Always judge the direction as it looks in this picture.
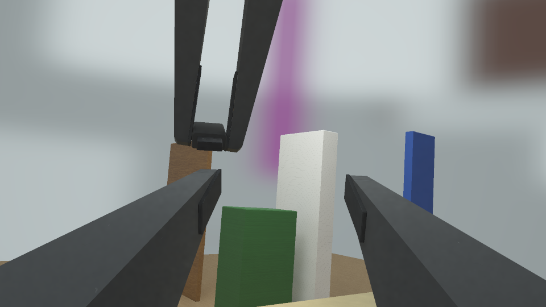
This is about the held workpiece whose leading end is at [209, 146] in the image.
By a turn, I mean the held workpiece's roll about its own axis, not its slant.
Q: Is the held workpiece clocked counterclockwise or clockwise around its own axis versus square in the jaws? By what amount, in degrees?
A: counterclockwise, 4.0°
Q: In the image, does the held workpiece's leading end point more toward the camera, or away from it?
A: toward
